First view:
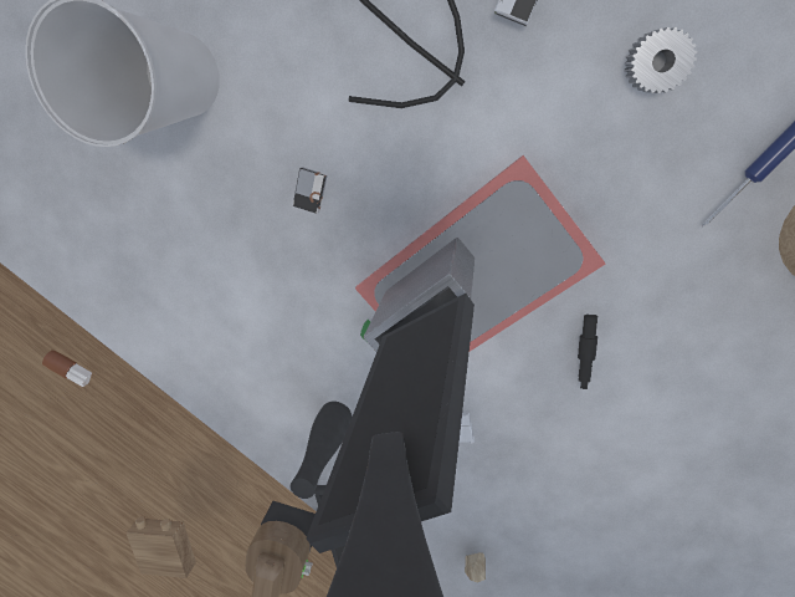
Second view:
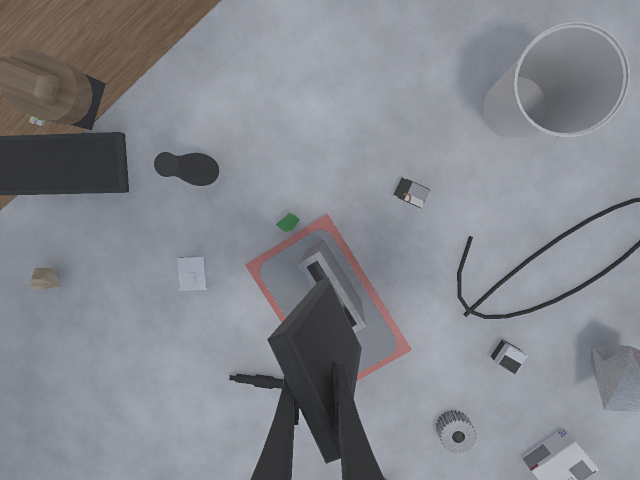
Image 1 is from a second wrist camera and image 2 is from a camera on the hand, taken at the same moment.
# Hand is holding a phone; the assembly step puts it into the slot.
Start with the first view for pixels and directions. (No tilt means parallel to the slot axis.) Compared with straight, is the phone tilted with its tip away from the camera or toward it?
It's tilted with its tip toward the camera.
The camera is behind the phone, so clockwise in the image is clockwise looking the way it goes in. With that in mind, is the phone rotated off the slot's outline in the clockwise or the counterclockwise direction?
It's rotated off in the clockwise direction.
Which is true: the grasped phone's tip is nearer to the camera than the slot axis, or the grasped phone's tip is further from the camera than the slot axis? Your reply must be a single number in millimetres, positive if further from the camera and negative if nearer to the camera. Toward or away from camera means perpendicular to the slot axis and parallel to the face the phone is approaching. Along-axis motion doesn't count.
-8
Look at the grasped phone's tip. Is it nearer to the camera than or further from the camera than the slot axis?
Nearer
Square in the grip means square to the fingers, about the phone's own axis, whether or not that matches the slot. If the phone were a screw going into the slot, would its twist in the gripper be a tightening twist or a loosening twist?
It would be a loosening twist of 26 degrees.
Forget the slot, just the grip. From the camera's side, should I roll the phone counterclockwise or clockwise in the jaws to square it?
clockwise
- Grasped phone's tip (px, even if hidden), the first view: [427, 319]
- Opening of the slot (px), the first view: [415, 319]
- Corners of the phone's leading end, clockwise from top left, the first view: [386, 335], [465, 294], [471, 302], [392, 342]
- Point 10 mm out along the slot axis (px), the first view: [412, 327]
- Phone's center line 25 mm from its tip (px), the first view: [419, 348]
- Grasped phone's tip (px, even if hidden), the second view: [339, 314]
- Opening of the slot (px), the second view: [331, 295]
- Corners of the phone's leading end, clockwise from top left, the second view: [320, 282], [327, 279], [359, 346], [352, 349]
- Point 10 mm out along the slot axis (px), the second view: [331, 299]
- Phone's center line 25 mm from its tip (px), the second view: [335, 325]
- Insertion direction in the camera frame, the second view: [0.06, -0.11, 0.99]
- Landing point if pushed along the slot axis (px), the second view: [339, 308]
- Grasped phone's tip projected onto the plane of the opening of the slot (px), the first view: [430, 308]
